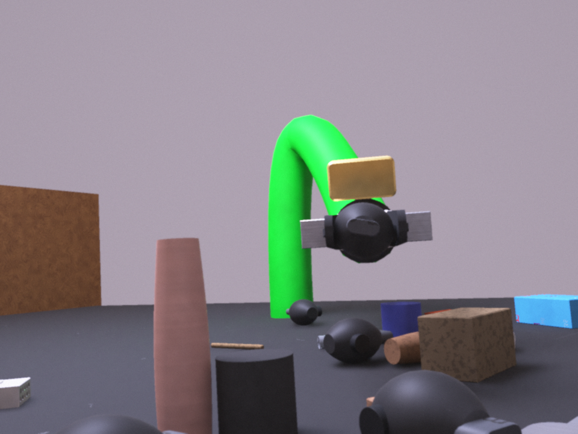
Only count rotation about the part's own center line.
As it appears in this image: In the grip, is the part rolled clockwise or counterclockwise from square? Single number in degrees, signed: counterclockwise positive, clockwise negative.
-13

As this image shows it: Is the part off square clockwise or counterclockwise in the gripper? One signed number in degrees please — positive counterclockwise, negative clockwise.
-13
